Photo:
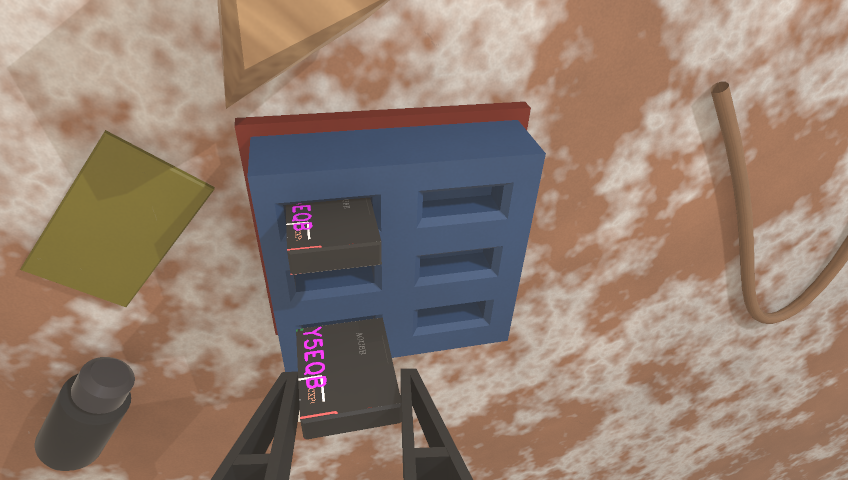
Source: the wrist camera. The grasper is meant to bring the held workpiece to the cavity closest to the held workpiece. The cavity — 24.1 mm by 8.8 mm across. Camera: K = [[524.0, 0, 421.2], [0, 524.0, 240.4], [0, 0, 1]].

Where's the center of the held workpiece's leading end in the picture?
[340, 331]
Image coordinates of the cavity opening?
[335, 281]
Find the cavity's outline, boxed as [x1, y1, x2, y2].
[293, 265, 375, 296]
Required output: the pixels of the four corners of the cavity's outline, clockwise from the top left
[293, 274], [375, 265], [375, 287], [296, 296]
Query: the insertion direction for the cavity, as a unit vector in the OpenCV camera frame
[-0.22, -0.60, 0.77]
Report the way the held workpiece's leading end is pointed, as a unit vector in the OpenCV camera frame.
[-0.22, -0.60, 0.77]
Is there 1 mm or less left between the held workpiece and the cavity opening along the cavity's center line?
no
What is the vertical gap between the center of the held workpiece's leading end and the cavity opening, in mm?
20.6 mm
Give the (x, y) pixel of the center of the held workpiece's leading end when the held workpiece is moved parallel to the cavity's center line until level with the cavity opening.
[333, 280]
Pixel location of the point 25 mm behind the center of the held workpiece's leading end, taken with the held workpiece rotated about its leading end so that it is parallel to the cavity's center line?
[351, 410]
